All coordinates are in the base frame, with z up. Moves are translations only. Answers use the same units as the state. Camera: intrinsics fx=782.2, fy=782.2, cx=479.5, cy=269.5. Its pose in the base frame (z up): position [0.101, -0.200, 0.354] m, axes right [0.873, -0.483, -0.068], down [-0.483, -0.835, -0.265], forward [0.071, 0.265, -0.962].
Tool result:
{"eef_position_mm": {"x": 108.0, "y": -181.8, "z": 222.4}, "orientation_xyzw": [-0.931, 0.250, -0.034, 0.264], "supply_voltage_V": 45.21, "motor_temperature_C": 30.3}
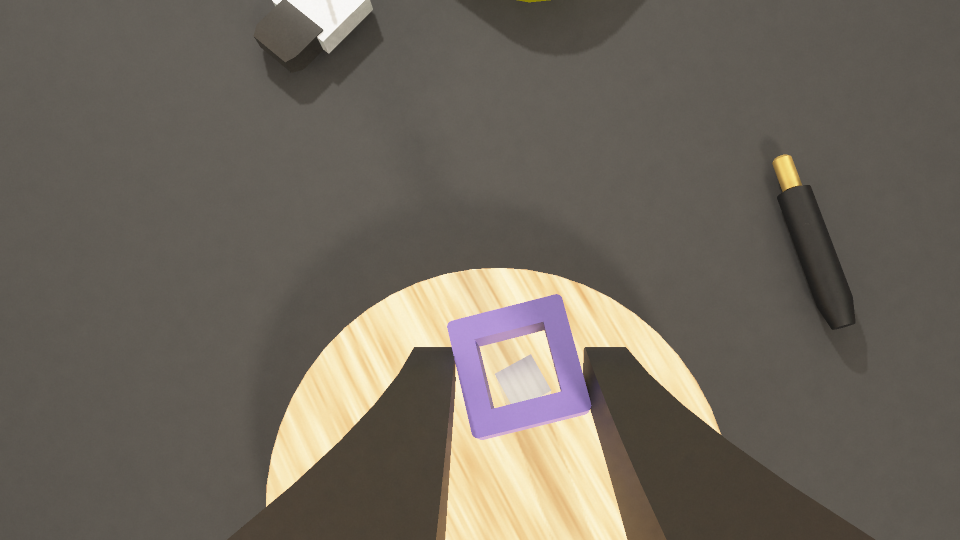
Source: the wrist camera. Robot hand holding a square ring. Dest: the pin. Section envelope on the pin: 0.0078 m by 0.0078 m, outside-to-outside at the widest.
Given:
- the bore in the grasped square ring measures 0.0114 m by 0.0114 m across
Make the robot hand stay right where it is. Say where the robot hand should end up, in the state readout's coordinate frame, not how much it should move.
{"x": 108.0, "y": -181.8, "z": 222.4}
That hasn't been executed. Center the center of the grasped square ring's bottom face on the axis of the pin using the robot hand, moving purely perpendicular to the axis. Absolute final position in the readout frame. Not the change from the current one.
{"x": 108.2, "y": -181.8, "z": 222.4}
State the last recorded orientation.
[-0.931, 0.250, -0.034, 0.264]
